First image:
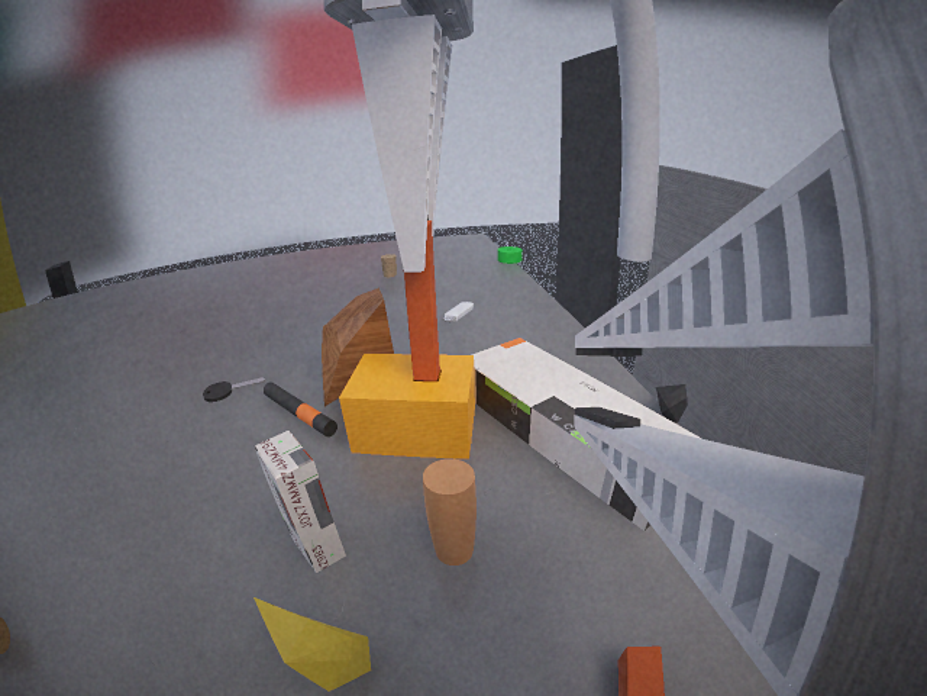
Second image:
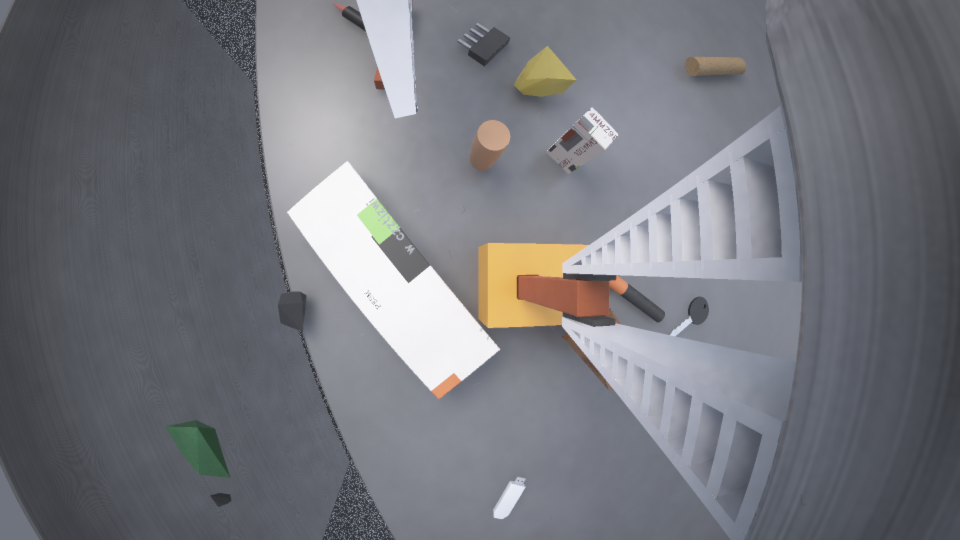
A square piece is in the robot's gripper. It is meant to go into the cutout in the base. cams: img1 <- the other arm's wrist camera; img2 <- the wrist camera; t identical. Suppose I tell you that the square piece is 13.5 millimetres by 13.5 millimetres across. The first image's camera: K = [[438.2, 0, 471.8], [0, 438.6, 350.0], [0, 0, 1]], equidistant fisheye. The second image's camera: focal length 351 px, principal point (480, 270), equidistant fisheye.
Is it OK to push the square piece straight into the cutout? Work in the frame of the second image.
Yes. It's lined up and straight, so guide it straight in.
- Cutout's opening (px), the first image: (427, 374)
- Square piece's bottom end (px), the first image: (427, 374)
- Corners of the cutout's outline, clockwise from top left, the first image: (417, 368), (441, 368), (438, 381), (413, 381)
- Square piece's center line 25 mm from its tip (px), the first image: (423, 334)
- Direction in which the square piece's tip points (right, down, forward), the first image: [0.02, 0.88, 0.47]
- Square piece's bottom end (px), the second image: (529, 287)
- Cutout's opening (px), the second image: (528, 287)
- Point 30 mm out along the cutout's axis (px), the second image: (544, 290)
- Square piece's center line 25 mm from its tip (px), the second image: (542, 289)
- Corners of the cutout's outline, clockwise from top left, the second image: (517, 275), (539, 275), (539, 298), (517, 299)
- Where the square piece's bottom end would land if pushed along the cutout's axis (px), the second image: (529, 287)
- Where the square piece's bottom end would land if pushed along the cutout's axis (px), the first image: (427, 374)

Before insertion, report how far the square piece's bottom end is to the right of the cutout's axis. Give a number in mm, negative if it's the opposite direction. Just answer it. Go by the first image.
-0.3
